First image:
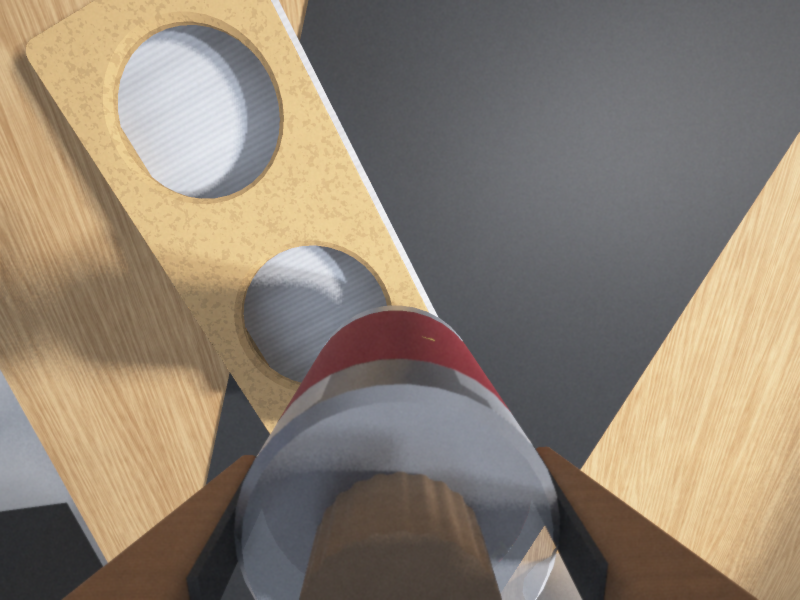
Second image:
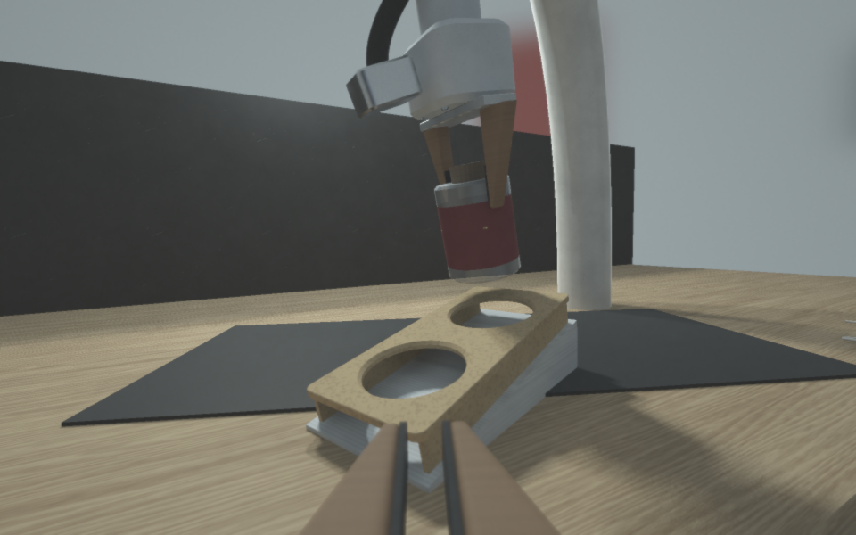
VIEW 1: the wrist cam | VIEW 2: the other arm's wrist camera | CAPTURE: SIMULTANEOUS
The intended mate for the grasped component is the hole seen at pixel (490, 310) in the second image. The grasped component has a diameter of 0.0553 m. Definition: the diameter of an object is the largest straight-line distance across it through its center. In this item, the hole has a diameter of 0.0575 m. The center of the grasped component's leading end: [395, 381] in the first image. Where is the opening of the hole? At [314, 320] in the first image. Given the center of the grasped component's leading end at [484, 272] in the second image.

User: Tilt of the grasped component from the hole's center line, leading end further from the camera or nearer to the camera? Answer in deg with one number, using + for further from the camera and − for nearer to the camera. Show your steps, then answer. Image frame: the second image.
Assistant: If it were straight, the grasped component would be seen about 74° from end-on
It's seen about 74° from end-on
Its back end leans 74 - 74 = 0°
Answer: 0
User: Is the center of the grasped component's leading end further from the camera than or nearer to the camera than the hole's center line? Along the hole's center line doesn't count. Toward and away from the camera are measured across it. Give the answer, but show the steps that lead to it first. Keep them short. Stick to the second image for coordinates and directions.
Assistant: The second image: leading end at [484, 272], hole at [490, 310]
The first image: leading end at [395, 381], hole at [314, 320]
Let g be the gap along the axis, d the offset away from the second image's camera, and s the offset to the right in the second image
s ≈ -0.8 mm
In the second image it looks 29.5 mm out along the axis: 0.93 g + 0.36 d = 29.5
In the first image it looks 35.2 mm across the axis (right is positive): 0.99 d + 0.14 s = 35.2
Solving: g = 17.9 mm, d = 35.7 mm
Answer: Further
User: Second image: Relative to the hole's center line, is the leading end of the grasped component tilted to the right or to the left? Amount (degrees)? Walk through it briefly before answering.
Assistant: Leading end at [484, 272]
50 mm back along its center line: [475, 208]
If it were straight, that would be at [476, 208]
The difference has a component of 2.0 px to the left
At about 1.35 px/mm, that's 2.0 / 1.35 = 1.5 mm
Its back end leans asin(1.5 / 50) = 2° that way, so its leading end points to the right
Answer: Right, 2 degrees
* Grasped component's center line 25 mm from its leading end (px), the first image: [395, 414]
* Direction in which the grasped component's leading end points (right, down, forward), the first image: [-0.02, -0.17, 0.99]
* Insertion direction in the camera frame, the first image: [-0.02, -0.20, 0.98]
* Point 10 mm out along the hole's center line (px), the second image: [488, 296]
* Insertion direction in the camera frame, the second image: [0.15, 0.96, 0.24]
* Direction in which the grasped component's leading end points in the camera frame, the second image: [0.18, 0.95, 0.25]
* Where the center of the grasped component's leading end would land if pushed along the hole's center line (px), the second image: [487, 293]
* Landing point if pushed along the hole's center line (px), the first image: [394, 362]
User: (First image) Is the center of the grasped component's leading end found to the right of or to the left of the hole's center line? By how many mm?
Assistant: Right, 35.0 mm
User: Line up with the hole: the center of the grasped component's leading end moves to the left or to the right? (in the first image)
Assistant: Left
